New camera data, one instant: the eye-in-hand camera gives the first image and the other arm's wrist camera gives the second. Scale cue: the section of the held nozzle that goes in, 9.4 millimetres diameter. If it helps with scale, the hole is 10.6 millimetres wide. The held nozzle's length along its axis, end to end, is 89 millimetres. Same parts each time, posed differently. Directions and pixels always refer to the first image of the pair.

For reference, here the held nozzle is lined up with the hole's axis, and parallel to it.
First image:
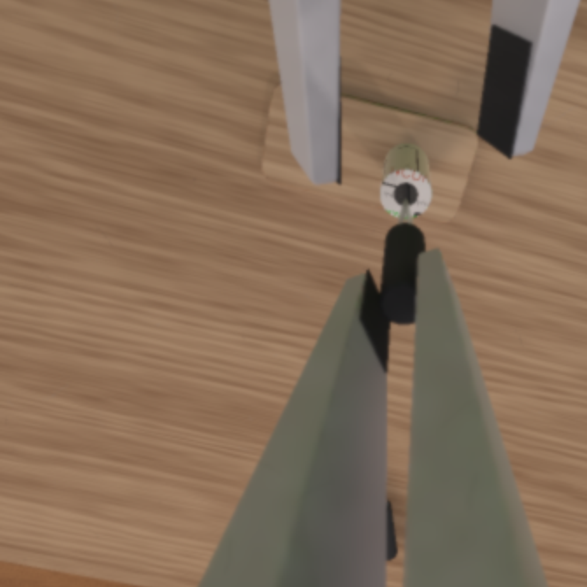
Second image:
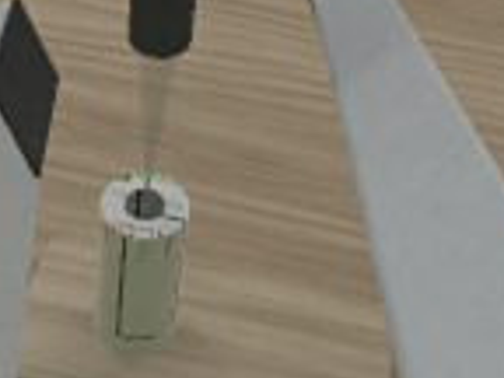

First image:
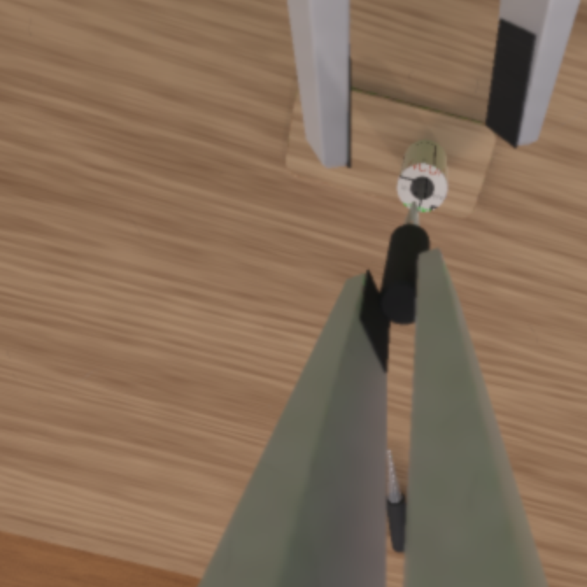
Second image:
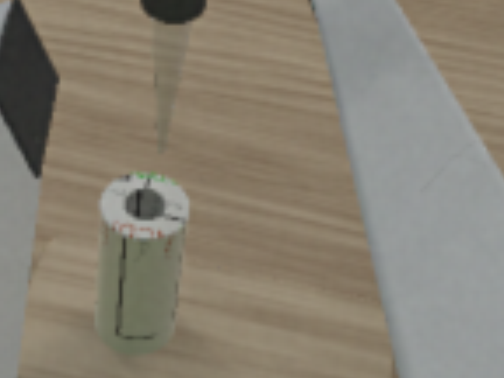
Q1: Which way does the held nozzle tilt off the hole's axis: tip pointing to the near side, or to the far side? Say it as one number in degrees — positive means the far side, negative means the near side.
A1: 0
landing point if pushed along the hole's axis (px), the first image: (415, 190)
